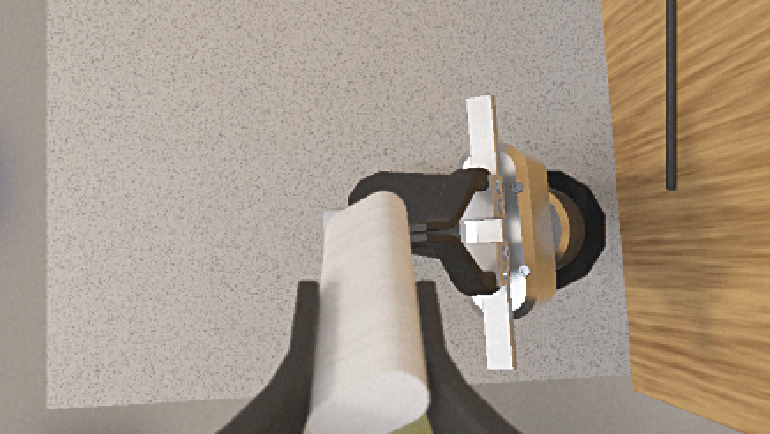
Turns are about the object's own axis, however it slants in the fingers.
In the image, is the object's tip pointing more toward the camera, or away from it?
Away

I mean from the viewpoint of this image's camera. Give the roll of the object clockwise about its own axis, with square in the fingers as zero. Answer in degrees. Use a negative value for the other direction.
-32

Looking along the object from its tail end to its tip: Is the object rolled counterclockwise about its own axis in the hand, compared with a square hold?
Yes
